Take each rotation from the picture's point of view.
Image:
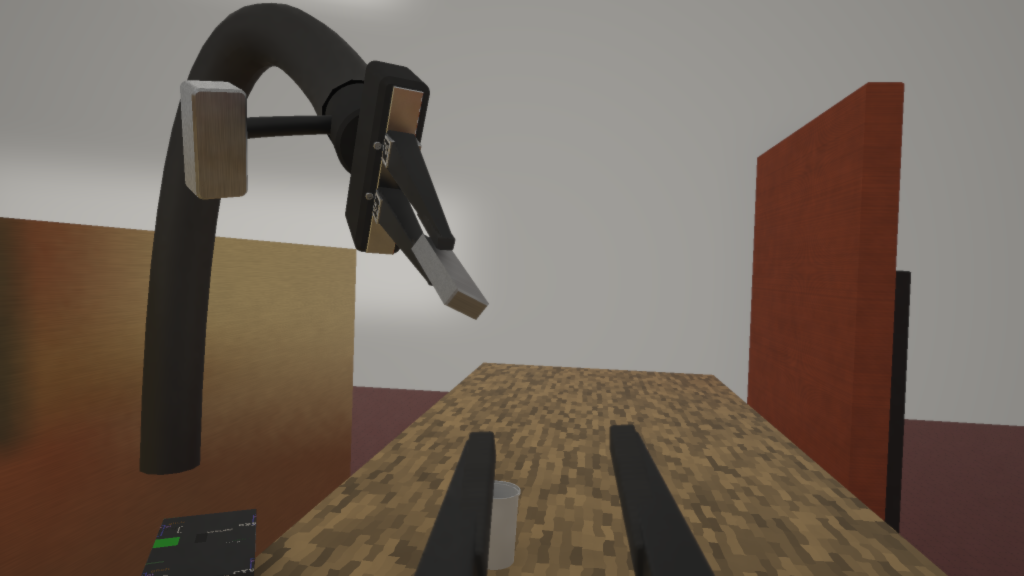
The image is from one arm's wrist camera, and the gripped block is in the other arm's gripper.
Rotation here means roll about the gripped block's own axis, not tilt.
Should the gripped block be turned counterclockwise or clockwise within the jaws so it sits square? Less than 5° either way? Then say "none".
counterclockwise

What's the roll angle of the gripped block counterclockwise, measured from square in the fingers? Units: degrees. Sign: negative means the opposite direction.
-25
